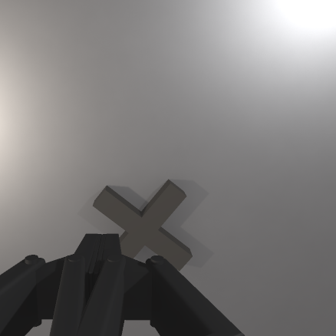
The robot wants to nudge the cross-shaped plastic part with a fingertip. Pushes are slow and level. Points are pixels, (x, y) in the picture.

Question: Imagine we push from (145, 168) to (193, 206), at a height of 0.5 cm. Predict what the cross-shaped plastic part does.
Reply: It slides, and turns clockwise by about 40° (seen from above).
